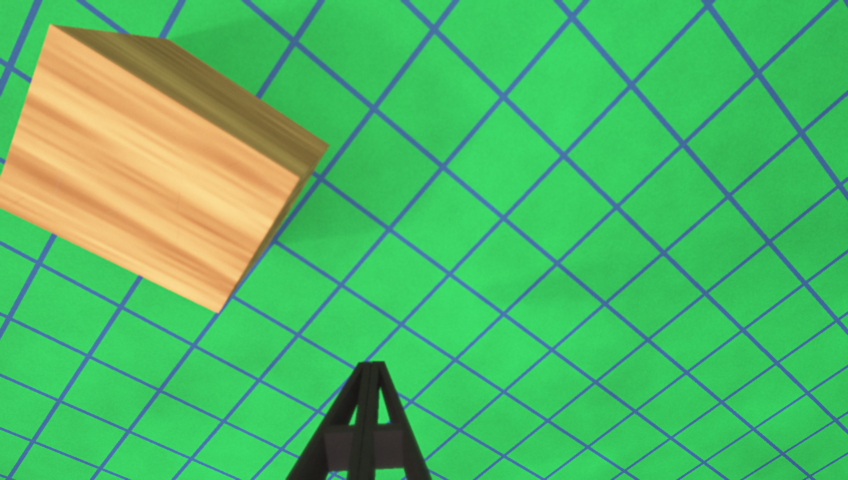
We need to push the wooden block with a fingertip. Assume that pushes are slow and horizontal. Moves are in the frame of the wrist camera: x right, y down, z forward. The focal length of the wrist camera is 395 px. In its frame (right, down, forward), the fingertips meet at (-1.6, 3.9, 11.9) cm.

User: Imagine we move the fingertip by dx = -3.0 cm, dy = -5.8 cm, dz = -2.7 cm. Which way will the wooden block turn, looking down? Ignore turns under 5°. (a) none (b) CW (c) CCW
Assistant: c

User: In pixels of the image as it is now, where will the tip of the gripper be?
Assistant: (228, 159)

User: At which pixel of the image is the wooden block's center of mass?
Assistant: (192, 168)
